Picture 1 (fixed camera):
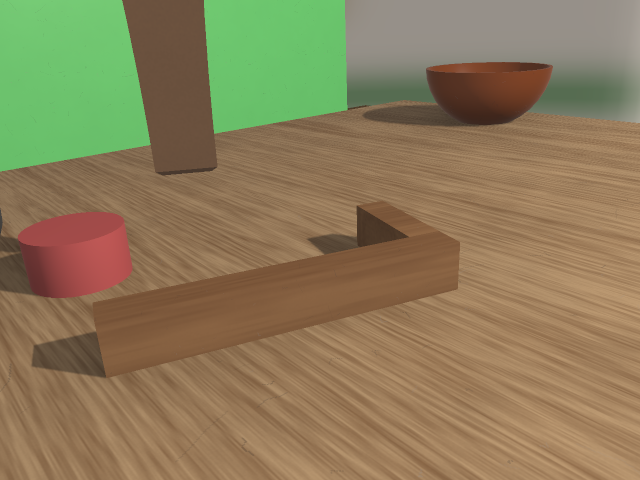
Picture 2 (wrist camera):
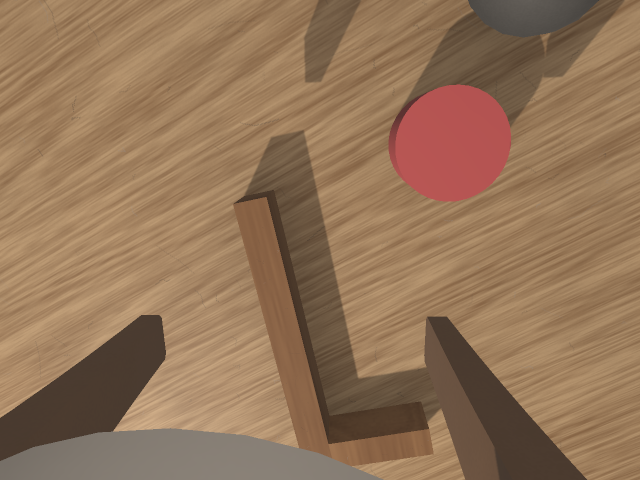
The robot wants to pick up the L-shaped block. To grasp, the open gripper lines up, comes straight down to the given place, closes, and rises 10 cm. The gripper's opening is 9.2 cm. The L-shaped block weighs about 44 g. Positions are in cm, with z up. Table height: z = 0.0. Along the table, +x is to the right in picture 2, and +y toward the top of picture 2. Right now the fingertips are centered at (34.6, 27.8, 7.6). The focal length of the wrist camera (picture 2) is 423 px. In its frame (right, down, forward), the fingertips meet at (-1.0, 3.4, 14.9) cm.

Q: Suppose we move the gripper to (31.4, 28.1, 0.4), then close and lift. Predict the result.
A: It's held firmly, and lifts cleanly.

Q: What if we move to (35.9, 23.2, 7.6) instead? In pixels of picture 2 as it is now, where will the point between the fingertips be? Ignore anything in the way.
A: (329, 447)

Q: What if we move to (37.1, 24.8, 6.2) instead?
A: (362, 391)
